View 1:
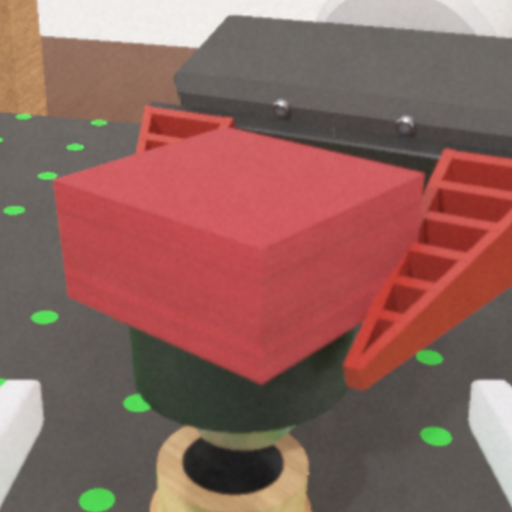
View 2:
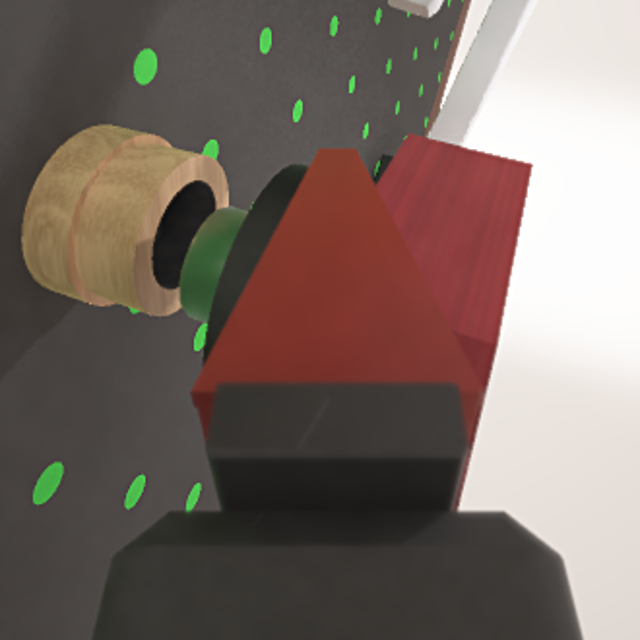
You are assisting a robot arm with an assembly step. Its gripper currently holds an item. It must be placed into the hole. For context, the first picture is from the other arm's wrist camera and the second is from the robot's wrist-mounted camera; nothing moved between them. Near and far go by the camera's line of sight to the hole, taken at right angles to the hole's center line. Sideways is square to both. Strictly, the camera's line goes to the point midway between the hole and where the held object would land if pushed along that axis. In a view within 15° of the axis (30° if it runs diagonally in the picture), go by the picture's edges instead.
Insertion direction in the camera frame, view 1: [-0.05, 0.85, 0.53]
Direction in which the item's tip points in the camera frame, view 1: [0.01, 0.87, 0.50]
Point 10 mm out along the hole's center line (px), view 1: [234, 428]

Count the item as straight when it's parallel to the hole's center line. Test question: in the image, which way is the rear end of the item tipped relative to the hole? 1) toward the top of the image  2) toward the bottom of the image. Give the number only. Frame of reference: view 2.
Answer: 2
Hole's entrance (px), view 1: [233, 461]
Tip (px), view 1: [243, 421]
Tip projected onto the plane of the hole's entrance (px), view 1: [242, 451]

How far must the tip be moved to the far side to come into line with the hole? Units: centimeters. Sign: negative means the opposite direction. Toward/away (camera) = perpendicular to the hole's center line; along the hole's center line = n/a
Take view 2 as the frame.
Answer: +0.3
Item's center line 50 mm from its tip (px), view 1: [240, 231]
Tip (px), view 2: [209, 259]
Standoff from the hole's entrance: 0.9 cm
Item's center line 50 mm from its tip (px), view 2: [428, 334]
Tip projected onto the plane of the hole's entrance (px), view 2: [175, 249]

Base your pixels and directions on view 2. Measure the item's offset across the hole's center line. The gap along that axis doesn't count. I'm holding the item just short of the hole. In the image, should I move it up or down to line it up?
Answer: up
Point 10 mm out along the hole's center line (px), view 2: [223, 244]
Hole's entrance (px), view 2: [186, 234]

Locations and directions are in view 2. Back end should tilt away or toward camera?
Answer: toward

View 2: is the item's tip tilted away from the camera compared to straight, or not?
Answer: no

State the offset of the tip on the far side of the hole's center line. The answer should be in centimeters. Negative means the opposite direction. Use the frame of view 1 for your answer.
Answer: +0.4

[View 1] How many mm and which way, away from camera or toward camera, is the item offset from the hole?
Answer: 4 mm away from the camera.
